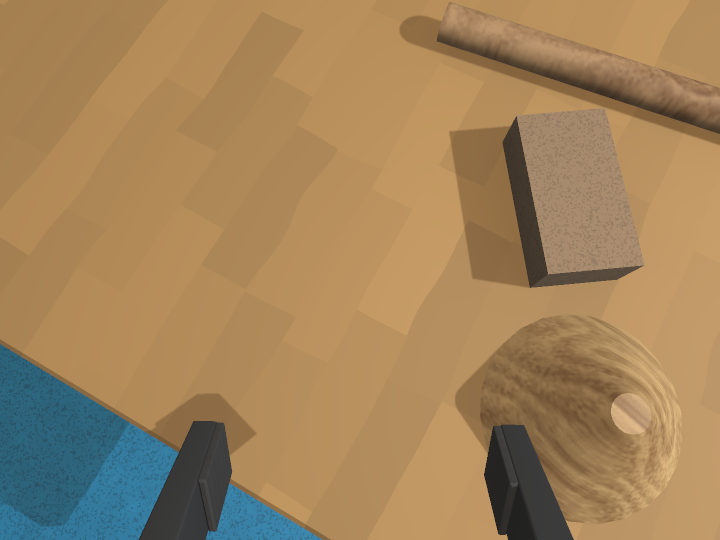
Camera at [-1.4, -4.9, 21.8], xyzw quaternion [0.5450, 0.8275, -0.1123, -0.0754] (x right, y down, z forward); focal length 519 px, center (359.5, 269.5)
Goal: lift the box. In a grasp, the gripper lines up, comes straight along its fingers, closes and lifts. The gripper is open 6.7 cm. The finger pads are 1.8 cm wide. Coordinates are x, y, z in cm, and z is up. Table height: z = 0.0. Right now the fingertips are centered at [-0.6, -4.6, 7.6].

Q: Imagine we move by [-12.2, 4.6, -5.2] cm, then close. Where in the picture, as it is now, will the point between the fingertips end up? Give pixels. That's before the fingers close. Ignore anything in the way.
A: [583, 195]

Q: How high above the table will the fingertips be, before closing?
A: 2.4 cm

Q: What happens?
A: It's held firmly, and lifts cleanly.

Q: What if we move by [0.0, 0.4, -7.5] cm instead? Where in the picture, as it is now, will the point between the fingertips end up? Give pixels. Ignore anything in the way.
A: [368, 441]

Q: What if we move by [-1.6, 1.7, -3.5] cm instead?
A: [423, 416]

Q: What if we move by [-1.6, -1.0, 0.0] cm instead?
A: [348, 376]

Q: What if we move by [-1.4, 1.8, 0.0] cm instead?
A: [444, 424]
